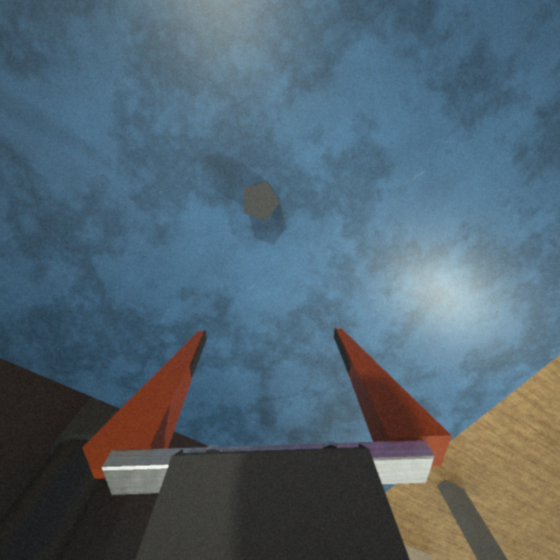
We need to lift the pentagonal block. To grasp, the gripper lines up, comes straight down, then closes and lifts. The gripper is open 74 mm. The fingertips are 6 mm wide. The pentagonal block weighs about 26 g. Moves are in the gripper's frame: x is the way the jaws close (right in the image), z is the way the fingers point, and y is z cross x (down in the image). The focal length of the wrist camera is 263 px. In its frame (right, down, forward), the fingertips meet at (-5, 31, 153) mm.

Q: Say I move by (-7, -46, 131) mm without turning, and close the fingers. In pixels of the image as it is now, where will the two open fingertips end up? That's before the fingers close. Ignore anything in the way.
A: (224, 219) and (300, 219)

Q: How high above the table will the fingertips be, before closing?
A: 22 mm

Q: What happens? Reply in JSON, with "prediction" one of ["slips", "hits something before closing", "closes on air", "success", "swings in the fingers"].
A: {"prediction": "slips"}
